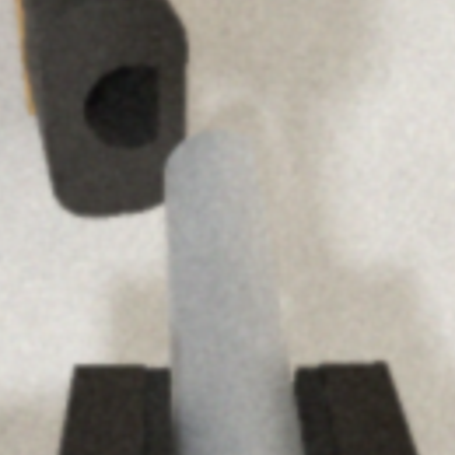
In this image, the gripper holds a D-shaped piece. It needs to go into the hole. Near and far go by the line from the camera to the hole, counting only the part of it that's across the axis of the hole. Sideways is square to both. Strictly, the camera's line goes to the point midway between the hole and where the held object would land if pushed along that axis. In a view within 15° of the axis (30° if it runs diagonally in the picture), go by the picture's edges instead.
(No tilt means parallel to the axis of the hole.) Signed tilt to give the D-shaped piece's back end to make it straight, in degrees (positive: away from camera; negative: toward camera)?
+5°

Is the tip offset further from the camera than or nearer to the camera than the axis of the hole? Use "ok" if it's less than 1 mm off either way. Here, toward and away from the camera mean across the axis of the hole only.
further

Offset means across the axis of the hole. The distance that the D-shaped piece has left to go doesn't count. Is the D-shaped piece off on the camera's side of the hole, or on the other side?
the other side

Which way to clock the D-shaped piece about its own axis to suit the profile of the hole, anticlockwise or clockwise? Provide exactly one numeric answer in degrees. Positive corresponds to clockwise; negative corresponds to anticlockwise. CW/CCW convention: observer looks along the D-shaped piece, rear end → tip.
0

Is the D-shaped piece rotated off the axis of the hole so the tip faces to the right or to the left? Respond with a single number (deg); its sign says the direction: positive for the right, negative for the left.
11

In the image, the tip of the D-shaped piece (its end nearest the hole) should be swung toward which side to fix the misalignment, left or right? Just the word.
left

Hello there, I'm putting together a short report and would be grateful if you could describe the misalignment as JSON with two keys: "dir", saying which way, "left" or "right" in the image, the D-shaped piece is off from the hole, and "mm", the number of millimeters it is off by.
{"dir": "right", "mm": 8.2}

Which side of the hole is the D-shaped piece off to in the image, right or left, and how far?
Right, 8.2 mm

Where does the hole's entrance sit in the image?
(131, 107)

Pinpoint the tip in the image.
(218, 176)

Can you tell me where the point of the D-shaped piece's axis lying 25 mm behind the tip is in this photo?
(229, 282)

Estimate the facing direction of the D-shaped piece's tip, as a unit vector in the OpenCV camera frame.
[0.00, -0.63, 0.78]

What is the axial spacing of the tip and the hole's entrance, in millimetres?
23.2

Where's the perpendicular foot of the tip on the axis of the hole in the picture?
(161, 182)
